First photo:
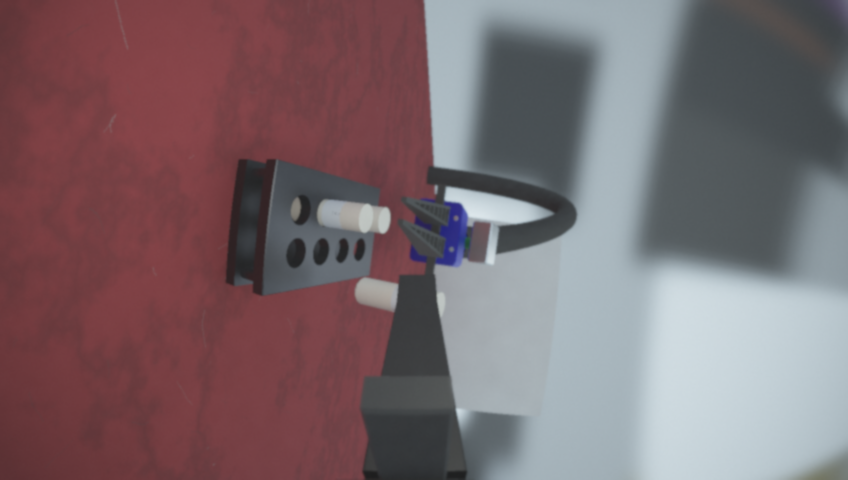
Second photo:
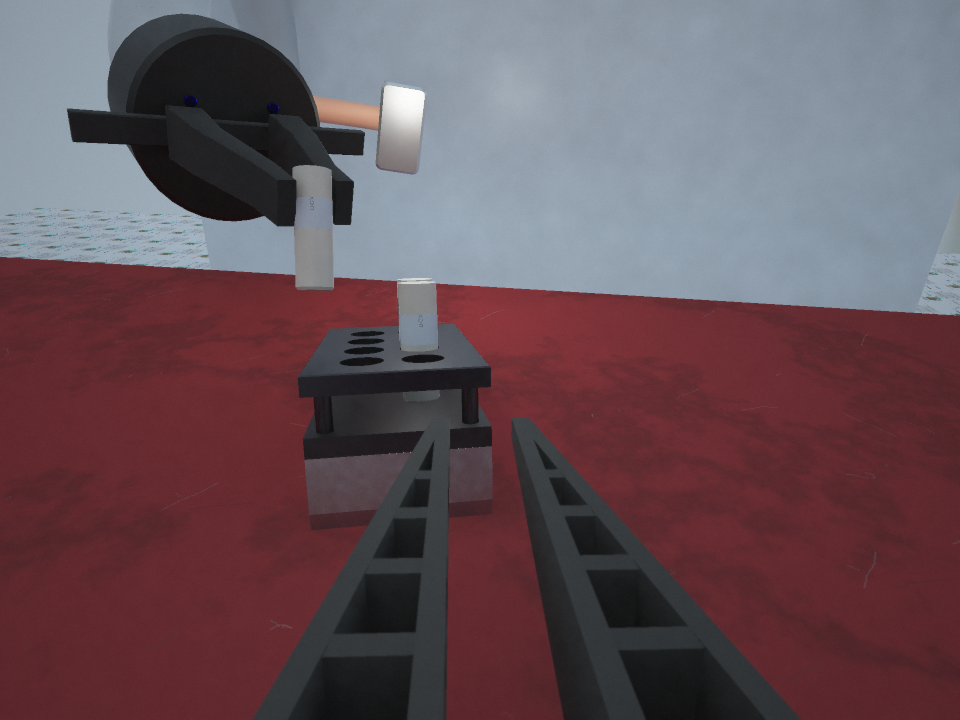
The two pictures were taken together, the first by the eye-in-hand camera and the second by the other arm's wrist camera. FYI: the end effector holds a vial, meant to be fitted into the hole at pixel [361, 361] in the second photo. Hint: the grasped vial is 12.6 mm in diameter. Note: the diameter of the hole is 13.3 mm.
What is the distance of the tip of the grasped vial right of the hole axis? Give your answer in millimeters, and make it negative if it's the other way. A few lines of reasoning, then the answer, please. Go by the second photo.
Tip at (315, 290), hole at (361, 361)
Gap along the axis ≈ 19.8 mm
Pushed straight in, it lands at (319, 347)
Its miss has a component of 41.2 px left
Scale that way ≈ 3.16 px/mm
Offset = 41.2 / 3.16 = 13.0 mm
So: -13.0

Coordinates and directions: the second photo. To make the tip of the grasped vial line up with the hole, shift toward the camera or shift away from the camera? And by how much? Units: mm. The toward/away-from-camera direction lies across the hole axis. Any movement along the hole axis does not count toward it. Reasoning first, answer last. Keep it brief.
The second photo: tip at (315, 290), hole at (361, 361)
The first photo: tip at (362, 290), hole at (359, 249)
Let g be the gap along the axis, d the offset away from the second photo's camera, and s the offset to the right in the second photo
s ≈ -13.0 mm
In the second photo it looks 25.1 mm out along the axis: 0.98 g + 0.2 d + 0.01 s = 25.1
In the first photo it looks 4.4 mm out along the axis: 0.87 g - 0.48 d - 0.1 s = 4.4
Solving: g = 19.8 mm, d = 29.3 mm
So: toward, 29.3 mm

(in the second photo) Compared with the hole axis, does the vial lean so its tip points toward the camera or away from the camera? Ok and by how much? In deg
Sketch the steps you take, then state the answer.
If it were straight, the vial would be seen about 86° from end-on
It's seen about 92° from end-on
Its tail end leans 92 - 86 = 6° away from the camera, so its tip points toward the camera
So: toward, 6°

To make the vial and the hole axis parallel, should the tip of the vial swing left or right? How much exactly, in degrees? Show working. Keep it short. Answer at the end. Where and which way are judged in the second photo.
Tip at (315, 290)
30 mm back along its center line: (312, 200)
If it were straight, that would be at (308, 199)
The difference has a component of 4.3 px right
At about 3.11 px/mm, that's 4.3 / 3.11 = 1.4 mm
Its tail end leans asin(1.4 / 30) = 3° that way, so its tip points left
So: right, 3°
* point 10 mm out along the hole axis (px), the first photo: (375, 252)
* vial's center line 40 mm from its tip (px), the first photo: (438, 306)
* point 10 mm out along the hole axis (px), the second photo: (359, 328)
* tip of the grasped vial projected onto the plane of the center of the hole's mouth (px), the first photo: (328, 282)
